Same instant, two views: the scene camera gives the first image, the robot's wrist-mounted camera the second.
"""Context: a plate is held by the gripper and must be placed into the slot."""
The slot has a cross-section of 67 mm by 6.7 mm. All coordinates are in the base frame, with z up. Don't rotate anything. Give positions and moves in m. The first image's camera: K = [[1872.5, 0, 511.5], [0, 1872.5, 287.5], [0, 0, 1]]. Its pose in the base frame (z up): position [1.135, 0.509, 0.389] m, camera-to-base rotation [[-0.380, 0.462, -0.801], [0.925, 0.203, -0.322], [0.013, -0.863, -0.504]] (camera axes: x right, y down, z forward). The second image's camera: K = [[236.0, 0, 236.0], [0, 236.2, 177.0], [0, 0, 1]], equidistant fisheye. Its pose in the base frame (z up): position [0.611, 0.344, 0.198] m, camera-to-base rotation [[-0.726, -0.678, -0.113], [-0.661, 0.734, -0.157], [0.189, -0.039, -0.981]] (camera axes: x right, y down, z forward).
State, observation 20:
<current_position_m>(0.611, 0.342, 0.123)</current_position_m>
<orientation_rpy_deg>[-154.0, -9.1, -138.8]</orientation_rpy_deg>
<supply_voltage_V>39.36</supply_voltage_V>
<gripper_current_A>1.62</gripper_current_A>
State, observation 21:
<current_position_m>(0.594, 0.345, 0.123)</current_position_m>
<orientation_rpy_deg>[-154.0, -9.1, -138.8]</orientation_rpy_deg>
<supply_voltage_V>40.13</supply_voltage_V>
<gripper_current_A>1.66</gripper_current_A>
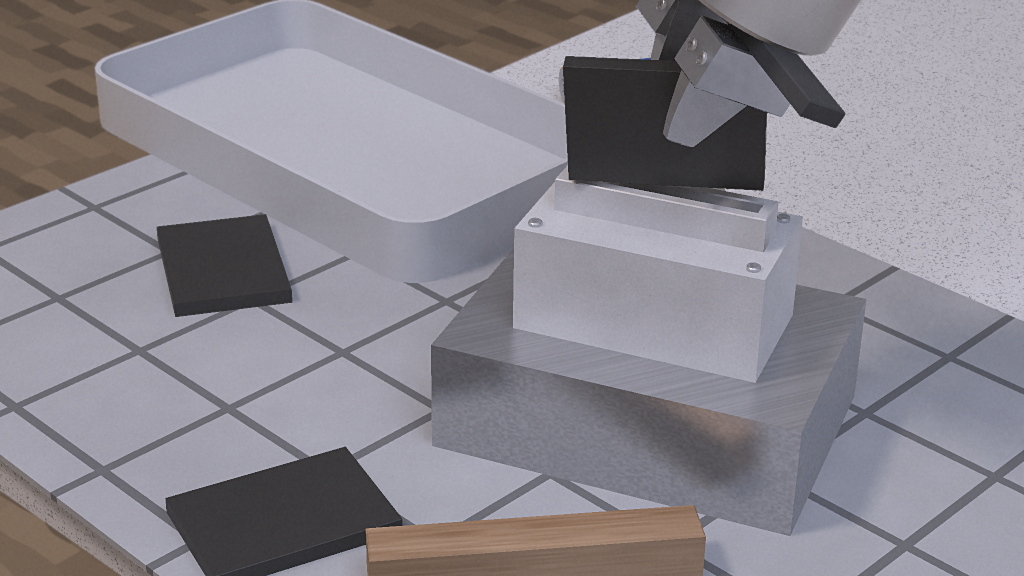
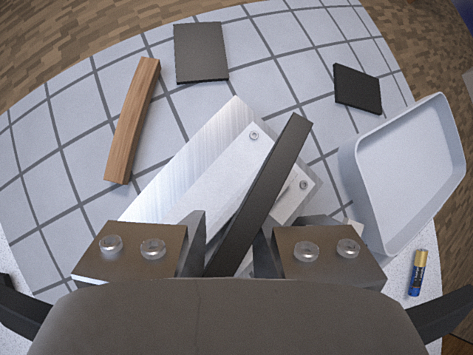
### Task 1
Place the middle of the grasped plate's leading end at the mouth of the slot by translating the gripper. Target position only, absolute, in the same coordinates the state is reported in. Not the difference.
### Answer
(0.594, 0.345, 0.119)

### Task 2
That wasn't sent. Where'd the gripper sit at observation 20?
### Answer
(0.611, 0.342, 0.123)
